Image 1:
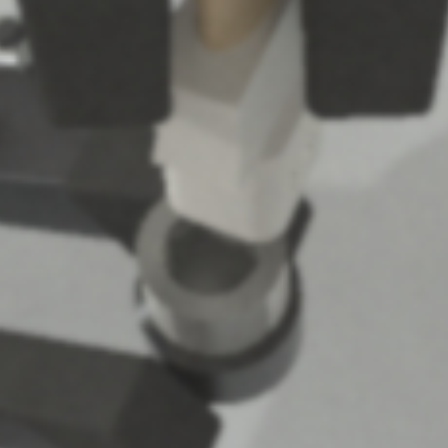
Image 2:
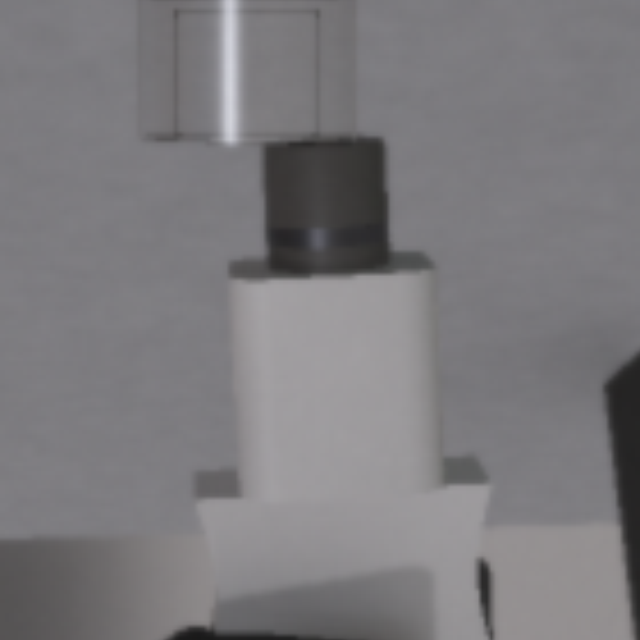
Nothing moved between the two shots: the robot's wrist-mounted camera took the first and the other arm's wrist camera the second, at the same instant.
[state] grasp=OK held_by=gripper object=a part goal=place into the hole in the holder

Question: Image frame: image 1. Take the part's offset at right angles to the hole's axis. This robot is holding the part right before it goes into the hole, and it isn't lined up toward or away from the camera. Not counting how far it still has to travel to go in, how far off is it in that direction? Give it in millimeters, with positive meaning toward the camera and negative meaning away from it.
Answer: -3.8 mm
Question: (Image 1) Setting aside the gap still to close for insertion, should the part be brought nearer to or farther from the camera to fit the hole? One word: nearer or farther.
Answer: nearer
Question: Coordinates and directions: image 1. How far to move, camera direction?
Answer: 3.8 mm toward the camera.
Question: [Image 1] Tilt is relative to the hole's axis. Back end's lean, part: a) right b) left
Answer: a
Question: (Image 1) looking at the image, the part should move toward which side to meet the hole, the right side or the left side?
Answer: the left side
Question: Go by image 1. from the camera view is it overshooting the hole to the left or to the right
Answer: to the right
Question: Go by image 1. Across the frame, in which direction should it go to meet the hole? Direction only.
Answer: left
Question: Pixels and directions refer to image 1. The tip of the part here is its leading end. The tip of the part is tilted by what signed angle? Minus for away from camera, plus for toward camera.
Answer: +2.2°
